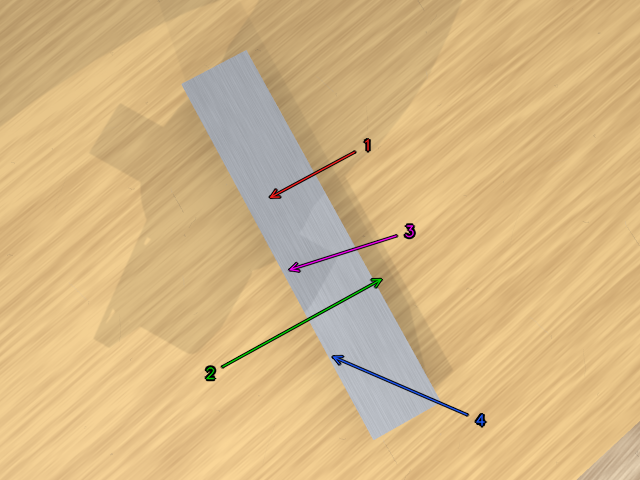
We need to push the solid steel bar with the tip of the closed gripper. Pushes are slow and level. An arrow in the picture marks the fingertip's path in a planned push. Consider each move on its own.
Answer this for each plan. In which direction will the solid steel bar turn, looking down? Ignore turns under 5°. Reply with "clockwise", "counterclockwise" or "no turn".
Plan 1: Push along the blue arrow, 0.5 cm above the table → clockwise
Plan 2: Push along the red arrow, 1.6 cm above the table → counterclockwise
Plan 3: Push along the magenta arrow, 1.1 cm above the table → clockwise
